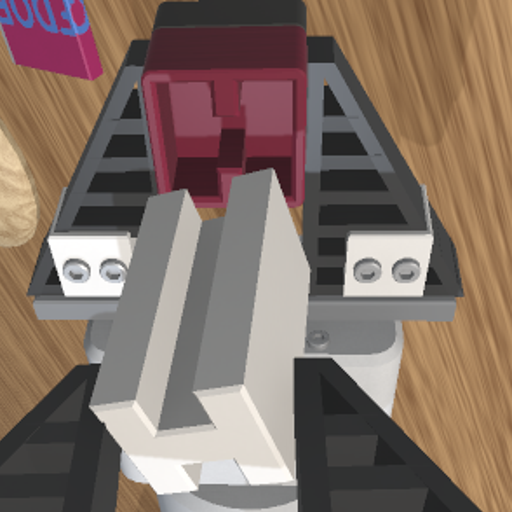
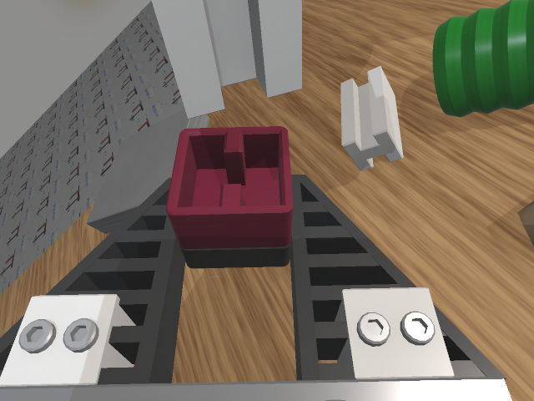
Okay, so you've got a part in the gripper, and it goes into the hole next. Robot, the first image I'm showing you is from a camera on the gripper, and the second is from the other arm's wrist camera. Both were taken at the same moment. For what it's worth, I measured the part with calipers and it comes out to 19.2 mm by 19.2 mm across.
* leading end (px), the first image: [232, 232]
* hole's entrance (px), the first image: [227, 145]
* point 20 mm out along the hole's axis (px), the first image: [219, 221]
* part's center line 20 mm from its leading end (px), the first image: [215, 328]
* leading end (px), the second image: [231, 74]
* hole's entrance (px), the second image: [231, 165]
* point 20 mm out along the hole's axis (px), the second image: [221, 89]
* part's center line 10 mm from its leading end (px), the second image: [222, 18]
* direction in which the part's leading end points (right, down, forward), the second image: [0.08, 0.61, 0.79]
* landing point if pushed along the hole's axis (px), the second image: [241, 164]
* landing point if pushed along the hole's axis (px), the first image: [240, 143]

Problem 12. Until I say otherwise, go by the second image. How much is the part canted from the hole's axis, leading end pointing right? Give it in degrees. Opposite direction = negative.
3

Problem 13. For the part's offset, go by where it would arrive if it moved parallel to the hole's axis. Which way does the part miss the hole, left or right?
right

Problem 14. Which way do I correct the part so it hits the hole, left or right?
left

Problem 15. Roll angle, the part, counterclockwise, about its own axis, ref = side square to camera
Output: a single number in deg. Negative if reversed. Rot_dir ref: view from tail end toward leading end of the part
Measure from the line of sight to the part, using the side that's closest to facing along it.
9

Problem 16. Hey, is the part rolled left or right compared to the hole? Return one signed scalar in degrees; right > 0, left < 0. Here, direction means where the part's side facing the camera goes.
17

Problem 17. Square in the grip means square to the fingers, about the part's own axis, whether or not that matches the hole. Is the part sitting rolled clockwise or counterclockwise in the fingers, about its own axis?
counterclockwise

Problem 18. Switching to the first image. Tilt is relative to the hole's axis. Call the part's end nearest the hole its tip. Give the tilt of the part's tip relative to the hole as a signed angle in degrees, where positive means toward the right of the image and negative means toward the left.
+3°

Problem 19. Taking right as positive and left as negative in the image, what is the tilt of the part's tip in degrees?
3°
